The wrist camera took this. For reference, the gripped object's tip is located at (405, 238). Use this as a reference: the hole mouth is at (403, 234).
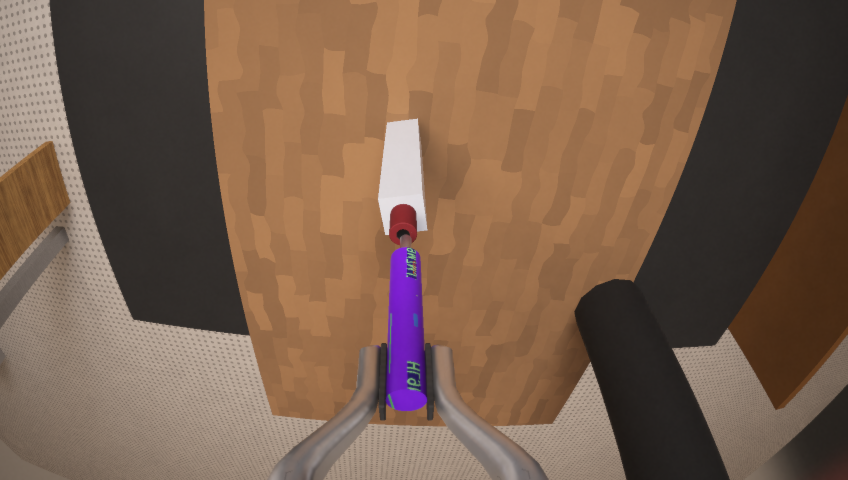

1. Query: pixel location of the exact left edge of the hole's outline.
(396, 234)
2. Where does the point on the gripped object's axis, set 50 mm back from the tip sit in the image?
(405, 314)
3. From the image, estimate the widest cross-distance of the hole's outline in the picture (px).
13 px
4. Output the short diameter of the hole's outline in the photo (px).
10 px
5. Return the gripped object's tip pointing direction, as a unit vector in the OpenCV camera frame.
[-0.03, -0.59, 0.81]
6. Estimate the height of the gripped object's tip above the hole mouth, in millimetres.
3.1 mm
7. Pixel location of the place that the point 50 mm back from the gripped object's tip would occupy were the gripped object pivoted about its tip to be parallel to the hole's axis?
(405, 314)
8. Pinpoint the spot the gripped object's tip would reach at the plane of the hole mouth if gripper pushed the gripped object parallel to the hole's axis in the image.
(405, 235)
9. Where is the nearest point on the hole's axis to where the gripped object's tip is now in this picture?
(403, 238)
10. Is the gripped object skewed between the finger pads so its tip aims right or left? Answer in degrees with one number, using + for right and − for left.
0
